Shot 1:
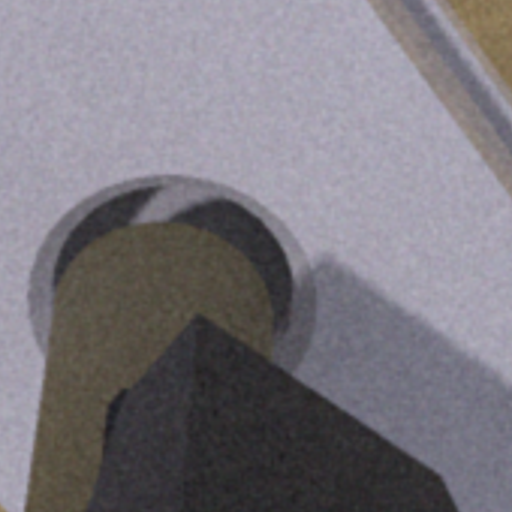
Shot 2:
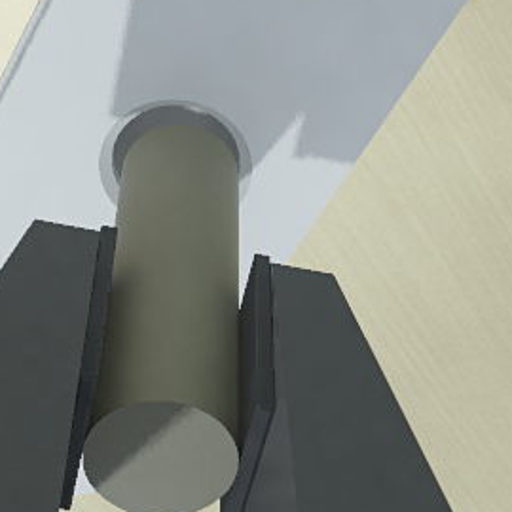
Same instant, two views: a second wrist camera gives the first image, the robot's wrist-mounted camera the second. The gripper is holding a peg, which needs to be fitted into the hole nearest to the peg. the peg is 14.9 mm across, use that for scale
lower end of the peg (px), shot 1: (162, 319)
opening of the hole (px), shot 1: (172, 305)
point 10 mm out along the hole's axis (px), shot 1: (167, 381)
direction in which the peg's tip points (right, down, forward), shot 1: [-0.02, -0.57, 0.82]
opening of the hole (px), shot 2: (175, 168)
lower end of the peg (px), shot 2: (180, 175)
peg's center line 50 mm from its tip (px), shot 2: (162, 432)
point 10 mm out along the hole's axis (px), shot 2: (172, 208)
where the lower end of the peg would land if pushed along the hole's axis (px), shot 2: (180, 171)
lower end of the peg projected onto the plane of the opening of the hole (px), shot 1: (163, 310)
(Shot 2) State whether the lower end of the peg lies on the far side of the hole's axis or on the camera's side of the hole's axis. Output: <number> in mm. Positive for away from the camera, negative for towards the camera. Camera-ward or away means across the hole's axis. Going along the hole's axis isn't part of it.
0.3
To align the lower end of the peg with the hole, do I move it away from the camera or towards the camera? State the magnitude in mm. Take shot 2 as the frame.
towards, 0.3 mm
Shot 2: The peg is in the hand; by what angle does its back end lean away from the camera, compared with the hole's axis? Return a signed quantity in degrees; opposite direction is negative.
0
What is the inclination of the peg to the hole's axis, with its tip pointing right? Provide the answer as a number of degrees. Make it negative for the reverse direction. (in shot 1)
0
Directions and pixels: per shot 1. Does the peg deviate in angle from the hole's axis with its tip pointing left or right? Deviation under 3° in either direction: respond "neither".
neither
